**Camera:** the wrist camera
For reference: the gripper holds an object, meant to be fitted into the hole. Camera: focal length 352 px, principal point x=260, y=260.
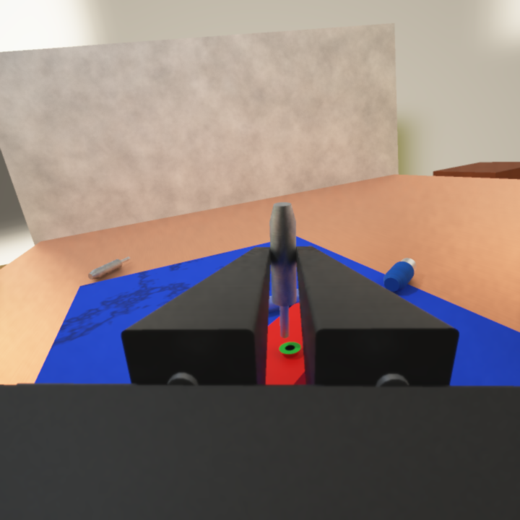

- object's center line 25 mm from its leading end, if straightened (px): x=277, y=284
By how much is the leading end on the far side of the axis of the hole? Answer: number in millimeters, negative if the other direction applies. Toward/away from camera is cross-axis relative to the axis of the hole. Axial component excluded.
3
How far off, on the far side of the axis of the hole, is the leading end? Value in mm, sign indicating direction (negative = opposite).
3
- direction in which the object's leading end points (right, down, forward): [0.04, 0.93, 0.36]
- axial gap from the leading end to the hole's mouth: 4 mm
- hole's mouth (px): x=290, y=347
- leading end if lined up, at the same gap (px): x=288, y=339
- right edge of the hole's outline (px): x=295, y=347
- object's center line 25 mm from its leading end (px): x=283, y=285
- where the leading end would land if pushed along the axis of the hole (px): x=285, y=344
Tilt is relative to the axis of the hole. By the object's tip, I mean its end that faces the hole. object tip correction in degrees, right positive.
6
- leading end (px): x=284, y=336
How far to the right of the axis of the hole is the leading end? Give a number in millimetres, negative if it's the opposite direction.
-2
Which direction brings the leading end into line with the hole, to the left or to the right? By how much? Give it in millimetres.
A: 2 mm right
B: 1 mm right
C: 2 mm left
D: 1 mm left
A
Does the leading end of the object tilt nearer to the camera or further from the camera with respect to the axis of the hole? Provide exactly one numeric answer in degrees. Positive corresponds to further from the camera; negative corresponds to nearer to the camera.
4
